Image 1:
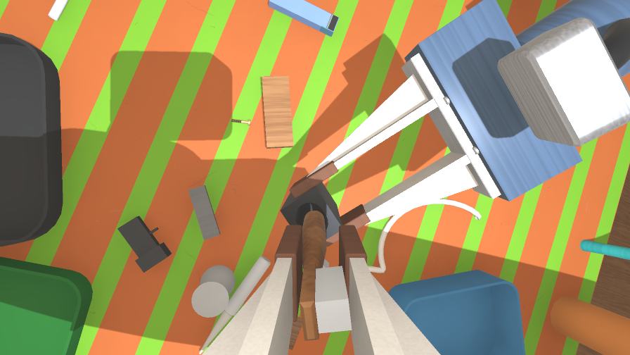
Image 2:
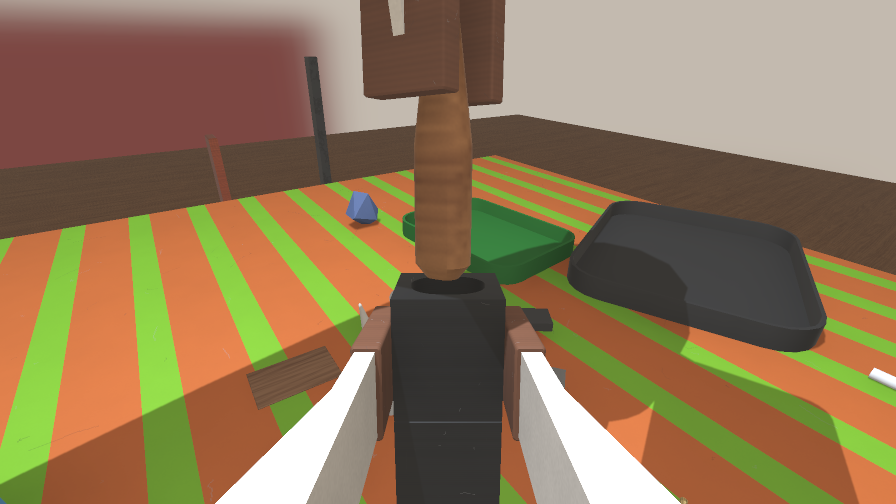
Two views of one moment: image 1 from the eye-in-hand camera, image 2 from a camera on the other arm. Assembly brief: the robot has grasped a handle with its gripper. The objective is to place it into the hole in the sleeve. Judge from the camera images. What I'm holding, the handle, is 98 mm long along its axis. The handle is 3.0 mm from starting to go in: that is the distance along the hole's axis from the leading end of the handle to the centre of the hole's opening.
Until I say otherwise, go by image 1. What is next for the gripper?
Roll the handle 26.1° anticlockwise, as seen from its rear end. Then slide it straight in.

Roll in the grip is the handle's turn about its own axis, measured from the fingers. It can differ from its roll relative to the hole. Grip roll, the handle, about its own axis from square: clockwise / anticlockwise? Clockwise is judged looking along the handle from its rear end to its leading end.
Anticlockwise

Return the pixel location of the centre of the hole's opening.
(311, 219)

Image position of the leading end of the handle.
(314, 222)

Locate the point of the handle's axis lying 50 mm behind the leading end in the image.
(313, 253)

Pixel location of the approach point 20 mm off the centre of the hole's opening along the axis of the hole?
(310, 229)

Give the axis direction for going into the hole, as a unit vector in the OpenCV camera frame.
[0.02, -0.13, 0.99]

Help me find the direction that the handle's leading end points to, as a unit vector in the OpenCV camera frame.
[0.01, -0.12, 0.99]

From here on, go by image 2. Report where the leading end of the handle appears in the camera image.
(442, 276)

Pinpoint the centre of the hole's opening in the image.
(448, 284)

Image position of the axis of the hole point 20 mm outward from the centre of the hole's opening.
(448, 217)

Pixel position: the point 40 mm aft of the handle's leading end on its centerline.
(443, 132)

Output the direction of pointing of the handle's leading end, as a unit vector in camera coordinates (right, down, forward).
[0.00, 0.97, 0.22]

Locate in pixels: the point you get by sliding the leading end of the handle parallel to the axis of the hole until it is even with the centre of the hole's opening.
(442, 286)

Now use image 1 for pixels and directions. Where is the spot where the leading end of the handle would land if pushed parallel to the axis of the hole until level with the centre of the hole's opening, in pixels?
(314, 220)

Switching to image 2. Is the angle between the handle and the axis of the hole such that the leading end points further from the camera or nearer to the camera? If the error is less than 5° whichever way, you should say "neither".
neither

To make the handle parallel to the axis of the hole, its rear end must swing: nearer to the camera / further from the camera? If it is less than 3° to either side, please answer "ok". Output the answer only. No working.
ok
